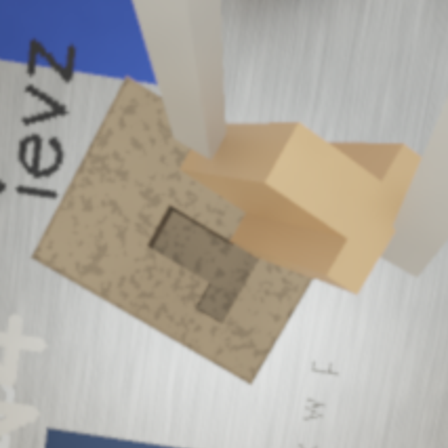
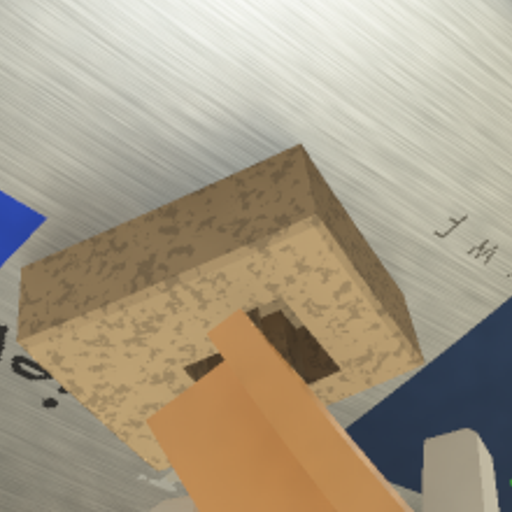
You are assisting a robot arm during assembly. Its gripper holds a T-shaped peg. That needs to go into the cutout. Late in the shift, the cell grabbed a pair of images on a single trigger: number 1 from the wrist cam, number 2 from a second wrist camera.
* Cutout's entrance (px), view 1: (203, 252)
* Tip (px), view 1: (238, 178)
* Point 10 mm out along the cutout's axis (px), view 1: (201, 248)
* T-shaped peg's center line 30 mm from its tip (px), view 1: (314, 189)
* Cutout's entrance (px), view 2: (254, 360)
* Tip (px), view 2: (219, 393)
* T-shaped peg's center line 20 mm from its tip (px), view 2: (293, 498)
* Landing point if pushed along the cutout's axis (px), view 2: (208, 309)
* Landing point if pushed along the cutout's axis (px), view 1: (237, 189)
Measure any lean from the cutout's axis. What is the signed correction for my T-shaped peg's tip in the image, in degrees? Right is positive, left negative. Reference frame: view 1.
18°
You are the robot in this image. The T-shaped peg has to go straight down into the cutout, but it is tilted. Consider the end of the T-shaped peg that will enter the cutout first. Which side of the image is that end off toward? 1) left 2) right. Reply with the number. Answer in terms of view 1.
1
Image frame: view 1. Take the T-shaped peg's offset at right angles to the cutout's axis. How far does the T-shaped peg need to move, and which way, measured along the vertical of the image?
10.6 mm toward the bottom
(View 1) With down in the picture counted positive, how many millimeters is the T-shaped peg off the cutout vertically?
-10.6 mm
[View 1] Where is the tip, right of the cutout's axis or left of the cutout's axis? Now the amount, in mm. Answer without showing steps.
Right, 6.1 mm
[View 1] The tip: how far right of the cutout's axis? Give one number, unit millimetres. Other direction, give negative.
6.1
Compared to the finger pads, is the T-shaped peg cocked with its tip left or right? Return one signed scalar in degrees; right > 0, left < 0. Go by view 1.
-30
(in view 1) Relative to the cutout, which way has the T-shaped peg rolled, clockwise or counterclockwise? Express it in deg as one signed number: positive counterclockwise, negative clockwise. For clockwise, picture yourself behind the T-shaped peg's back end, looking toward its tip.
0
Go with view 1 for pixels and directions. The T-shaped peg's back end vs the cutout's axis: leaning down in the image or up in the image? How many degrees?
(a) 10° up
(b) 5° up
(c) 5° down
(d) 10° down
d
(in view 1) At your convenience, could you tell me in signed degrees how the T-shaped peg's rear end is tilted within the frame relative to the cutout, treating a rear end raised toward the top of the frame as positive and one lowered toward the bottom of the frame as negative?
-10°
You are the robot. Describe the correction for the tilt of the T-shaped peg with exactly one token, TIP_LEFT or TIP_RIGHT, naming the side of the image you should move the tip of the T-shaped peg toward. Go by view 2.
TIP_RIGHT
